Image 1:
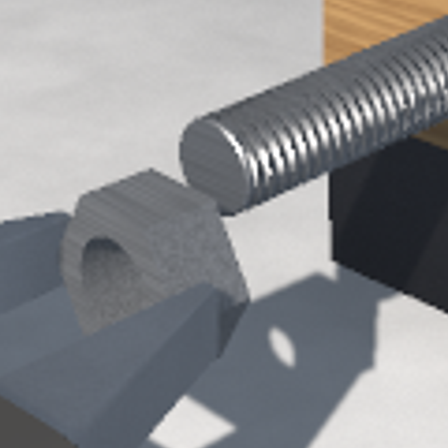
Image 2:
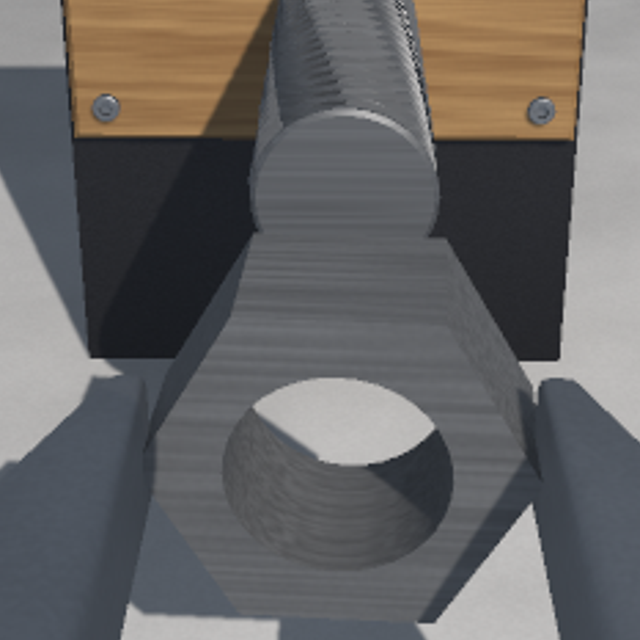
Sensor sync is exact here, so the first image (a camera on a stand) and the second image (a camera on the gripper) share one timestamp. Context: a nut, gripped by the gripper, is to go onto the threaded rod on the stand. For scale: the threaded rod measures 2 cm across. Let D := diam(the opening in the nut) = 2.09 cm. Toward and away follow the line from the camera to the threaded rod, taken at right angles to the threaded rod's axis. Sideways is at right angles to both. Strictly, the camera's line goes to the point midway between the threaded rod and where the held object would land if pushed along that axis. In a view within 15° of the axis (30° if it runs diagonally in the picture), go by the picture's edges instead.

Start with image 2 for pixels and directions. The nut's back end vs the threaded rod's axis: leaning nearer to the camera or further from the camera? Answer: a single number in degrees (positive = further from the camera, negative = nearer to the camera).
0.2
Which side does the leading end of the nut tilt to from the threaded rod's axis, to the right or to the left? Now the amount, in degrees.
right, 3.4°
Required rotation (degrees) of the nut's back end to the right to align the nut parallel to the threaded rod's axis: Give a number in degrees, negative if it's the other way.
3.4
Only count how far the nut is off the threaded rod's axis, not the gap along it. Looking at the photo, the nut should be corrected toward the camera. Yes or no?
Yes
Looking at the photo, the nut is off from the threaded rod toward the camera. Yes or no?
No
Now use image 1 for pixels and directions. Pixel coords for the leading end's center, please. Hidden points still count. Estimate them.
[186, 261]
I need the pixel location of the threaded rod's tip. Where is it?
[212, 168]
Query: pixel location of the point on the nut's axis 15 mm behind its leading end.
[123, 288]
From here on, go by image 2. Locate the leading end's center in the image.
[348, 378]
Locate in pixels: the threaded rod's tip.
[345, 200]
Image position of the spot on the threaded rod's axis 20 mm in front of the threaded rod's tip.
[344, 293]
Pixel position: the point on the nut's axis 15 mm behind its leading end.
[338, 465]
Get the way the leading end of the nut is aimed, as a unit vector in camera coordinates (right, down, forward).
[0.06, -0.42, 0.91]
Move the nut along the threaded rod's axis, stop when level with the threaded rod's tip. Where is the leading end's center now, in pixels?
[348, 340]
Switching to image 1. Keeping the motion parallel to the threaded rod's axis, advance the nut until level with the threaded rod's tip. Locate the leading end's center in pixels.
[216, 247]
